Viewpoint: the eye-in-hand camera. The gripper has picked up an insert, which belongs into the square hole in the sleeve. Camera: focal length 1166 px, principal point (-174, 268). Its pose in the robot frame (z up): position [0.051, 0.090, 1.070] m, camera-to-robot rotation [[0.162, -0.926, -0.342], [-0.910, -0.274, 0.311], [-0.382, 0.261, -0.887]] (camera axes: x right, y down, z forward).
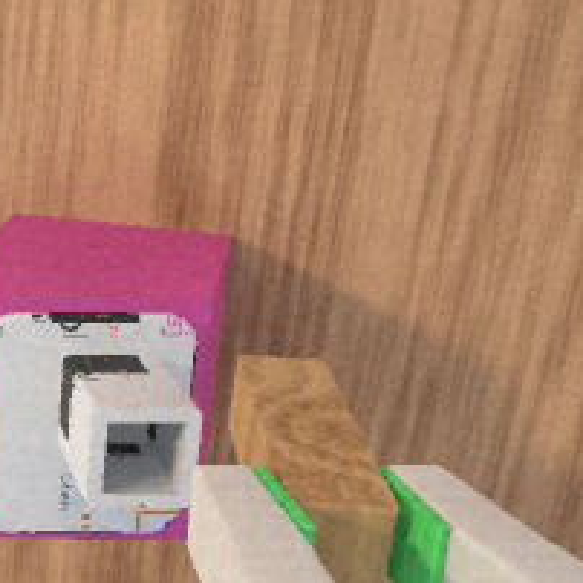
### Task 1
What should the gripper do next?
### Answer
Tilt the insert's tail end 10° right and 5° toward the top of the picture, pivoting on its tip. Shift the insert 15 mm left and 17 mm toward the bottom of the picture. Then guide it straight in.
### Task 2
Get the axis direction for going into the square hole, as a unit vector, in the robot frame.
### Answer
[-0.06, 0.38, -0.92]
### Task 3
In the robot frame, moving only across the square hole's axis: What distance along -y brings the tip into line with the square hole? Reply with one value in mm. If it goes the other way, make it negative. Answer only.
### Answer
-11
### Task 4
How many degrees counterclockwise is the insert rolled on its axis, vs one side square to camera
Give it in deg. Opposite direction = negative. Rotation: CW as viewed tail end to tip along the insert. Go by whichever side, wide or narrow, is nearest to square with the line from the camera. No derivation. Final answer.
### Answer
-26
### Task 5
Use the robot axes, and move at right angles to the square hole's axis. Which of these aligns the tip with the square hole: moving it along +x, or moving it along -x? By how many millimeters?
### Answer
-x, 19 mm
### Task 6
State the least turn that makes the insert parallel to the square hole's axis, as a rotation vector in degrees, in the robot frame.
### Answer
[9, 6, 2]
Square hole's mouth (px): (143, 458)
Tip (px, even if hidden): (274, 392)
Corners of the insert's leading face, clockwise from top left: (240, 356), (318, 361), (307, 427), (231, 422)
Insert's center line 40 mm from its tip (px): (334, 544)
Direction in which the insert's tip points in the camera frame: [0.17, -0.36, 0.92]
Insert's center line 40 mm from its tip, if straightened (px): (398, 521)
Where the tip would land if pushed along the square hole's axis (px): (246, 363)
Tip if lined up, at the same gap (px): (164, 493)
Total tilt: 11°
